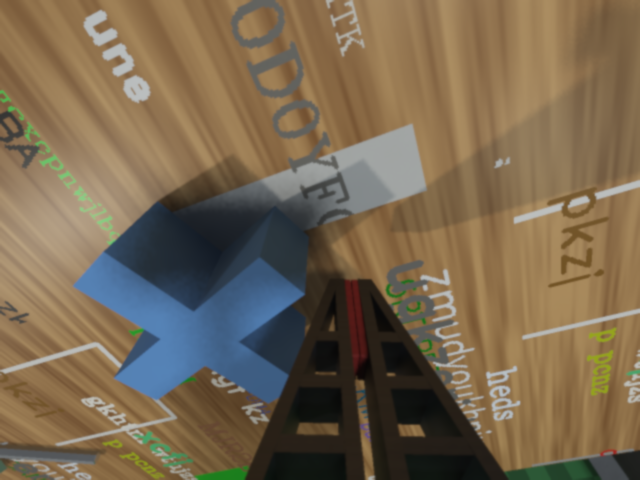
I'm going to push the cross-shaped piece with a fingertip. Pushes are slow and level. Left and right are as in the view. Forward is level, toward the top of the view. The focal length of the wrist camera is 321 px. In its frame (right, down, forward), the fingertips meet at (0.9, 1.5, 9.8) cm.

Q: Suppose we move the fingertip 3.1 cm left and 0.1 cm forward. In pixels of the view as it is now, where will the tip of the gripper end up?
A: (248, 286)

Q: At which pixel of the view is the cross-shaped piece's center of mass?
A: (214, 305)

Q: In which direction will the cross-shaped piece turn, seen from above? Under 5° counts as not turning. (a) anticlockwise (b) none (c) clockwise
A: a

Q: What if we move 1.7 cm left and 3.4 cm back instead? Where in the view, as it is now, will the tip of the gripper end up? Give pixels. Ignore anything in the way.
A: (299, 363)

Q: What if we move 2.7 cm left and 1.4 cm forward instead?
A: (258, 252)

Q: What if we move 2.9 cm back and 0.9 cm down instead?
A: (344, 336)

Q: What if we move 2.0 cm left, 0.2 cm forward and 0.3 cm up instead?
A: (283, 292)

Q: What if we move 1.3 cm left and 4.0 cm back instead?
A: (309, 374)
